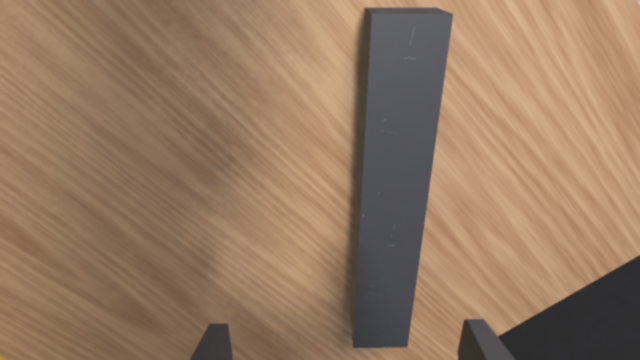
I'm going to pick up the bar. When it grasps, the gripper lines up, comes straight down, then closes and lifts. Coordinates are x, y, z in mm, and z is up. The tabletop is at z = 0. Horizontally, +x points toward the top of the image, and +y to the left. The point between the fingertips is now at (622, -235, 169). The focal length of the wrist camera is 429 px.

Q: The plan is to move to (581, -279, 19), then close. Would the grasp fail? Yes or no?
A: No
